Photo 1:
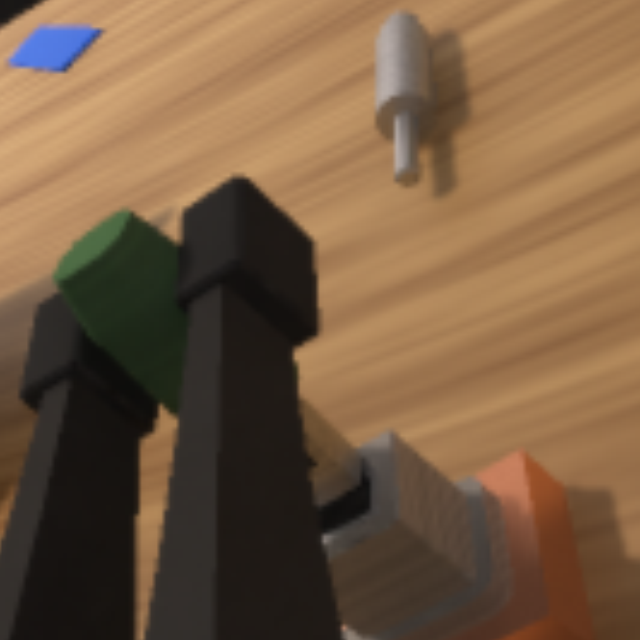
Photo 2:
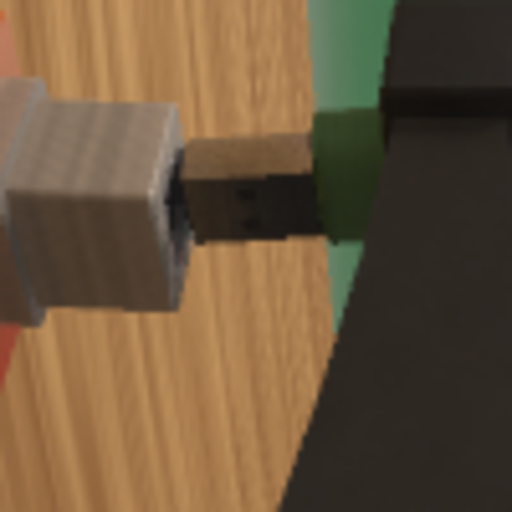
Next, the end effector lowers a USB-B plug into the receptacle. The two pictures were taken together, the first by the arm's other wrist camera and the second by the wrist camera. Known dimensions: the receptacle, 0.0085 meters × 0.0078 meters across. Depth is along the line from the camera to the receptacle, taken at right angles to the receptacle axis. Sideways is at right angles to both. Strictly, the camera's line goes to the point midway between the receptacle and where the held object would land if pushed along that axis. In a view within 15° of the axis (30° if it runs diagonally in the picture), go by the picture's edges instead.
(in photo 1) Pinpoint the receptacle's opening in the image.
[336, 503]
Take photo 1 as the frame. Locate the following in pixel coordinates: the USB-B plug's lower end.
[333, 481]
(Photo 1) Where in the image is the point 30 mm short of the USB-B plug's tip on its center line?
[135, 289]
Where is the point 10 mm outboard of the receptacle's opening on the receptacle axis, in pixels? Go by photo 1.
[272, 450]
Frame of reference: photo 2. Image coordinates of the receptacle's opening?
[177, 208]
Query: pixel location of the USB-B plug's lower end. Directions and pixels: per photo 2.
[187, 187]
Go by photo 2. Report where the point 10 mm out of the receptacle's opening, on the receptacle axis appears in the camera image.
[287, 209]
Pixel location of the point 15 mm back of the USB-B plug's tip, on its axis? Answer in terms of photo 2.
[351, 176]
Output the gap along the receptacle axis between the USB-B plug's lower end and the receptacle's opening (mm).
0.5 mm
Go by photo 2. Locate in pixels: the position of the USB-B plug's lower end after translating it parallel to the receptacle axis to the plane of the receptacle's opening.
[181, 187]
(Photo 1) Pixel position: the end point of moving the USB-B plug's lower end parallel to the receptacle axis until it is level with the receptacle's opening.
[336, 483]
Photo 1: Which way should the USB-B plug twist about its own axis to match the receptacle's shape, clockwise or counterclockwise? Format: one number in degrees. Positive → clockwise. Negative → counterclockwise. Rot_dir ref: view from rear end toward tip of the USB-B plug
0
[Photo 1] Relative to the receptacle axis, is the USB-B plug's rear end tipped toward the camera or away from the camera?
Away
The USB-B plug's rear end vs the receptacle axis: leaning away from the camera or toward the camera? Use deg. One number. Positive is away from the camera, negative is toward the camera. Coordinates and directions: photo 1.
5
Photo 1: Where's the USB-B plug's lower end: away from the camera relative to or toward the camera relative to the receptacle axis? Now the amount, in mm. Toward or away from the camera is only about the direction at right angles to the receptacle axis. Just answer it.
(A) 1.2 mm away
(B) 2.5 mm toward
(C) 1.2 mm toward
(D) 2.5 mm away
D
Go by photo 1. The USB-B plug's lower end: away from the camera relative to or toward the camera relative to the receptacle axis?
Away
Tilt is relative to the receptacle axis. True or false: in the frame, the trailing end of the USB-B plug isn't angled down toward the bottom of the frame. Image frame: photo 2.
True
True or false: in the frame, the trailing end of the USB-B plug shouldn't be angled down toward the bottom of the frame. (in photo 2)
False
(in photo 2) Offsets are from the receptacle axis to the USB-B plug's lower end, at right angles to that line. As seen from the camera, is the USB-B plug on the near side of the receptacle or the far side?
far
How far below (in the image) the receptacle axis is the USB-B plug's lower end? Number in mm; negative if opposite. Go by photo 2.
-1.9
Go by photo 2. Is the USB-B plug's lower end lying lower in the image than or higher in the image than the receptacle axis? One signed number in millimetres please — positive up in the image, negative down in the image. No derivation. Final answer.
1.9
